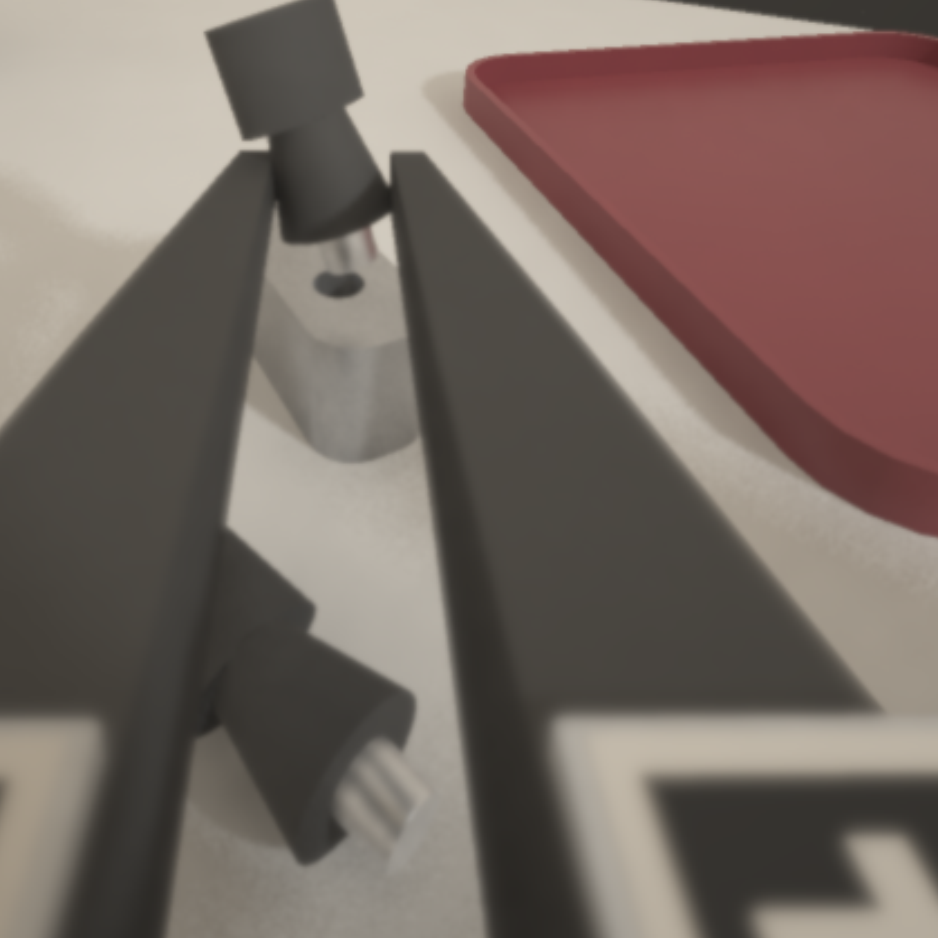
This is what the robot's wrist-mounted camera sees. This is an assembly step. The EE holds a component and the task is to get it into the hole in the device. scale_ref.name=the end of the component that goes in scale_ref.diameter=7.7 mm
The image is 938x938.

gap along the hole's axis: 8.9 mm
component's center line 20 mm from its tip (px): (307, 125)

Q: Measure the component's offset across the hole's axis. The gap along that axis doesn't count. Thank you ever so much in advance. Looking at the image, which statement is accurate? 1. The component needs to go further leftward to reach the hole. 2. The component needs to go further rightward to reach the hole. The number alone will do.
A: 1
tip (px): (353, 261)

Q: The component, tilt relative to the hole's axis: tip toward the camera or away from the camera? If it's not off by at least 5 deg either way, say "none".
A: toward

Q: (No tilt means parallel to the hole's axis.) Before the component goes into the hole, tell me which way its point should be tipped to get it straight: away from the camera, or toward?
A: Away
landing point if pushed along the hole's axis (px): (352, 314)
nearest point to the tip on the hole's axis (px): (339, 232)
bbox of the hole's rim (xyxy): [312, 268, 364, 298]
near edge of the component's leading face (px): (351, 272)
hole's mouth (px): (338, 283)

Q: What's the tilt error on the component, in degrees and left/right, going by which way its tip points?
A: 18° right

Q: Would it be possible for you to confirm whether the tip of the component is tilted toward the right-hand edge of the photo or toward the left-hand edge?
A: It is tilted toward the right-hand edge.
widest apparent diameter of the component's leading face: 56 px
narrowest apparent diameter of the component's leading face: 19 px

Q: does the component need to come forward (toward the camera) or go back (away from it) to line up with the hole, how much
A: back, 7.9 mm

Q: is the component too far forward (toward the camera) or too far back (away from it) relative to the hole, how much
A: too far forward, 7.9 mm
